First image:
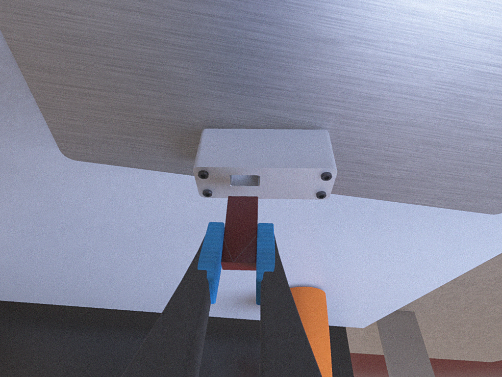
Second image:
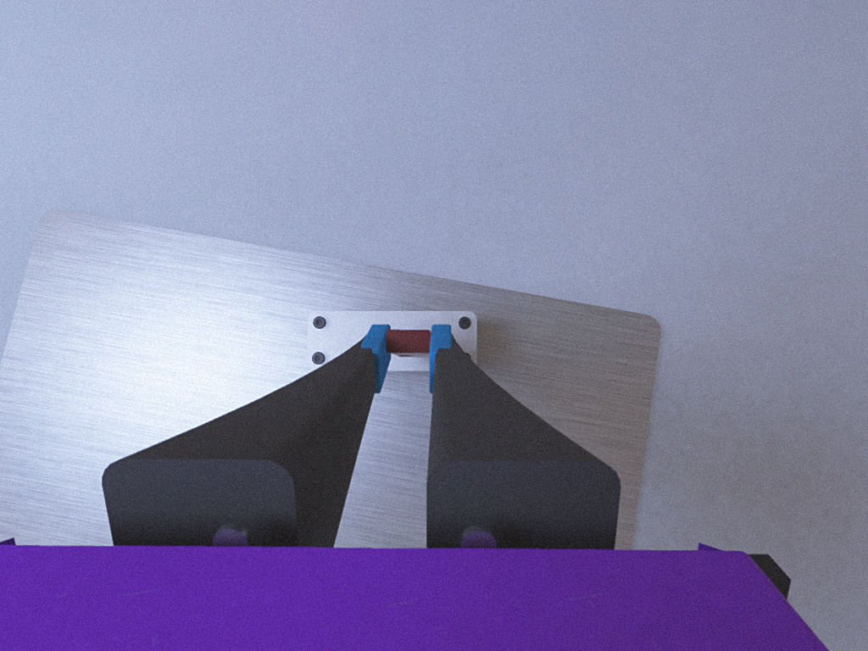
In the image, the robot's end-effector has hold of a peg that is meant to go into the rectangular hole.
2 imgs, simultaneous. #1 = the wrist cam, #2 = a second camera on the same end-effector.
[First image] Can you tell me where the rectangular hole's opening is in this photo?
x=244, y=181

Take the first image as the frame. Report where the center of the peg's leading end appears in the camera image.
x=243, y=200

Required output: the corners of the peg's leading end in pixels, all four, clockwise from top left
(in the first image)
x=227, y=195, x=258, y=196, x=258, y=205, x=229, y=205

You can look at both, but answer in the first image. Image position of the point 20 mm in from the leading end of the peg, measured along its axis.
x=241, y=234

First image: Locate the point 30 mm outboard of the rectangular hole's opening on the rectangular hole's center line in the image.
x=241, y=227

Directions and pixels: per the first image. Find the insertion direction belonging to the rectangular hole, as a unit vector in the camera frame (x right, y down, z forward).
[0.03, -0.76, 0.64]

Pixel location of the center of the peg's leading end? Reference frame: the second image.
x=414, y=345

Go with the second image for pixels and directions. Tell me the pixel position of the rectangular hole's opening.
x=415, y=346

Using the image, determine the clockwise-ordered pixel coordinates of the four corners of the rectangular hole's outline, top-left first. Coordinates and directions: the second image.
x=397, y=336, x=434, y=336, x=434, y=356, x=397, y=356

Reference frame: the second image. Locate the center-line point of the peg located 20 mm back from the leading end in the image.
x=411, y=343

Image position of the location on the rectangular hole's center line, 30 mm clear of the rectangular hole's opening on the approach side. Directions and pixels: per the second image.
x=411, y=343

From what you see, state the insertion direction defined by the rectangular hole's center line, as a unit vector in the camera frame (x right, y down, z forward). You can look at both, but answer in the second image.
[0.01, 0.10, 0.99]

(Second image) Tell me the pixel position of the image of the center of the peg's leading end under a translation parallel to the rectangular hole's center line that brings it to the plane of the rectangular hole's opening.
x=415, y=346

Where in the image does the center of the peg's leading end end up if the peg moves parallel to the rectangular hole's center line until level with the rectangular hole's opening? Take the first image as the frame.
x=244, y=180
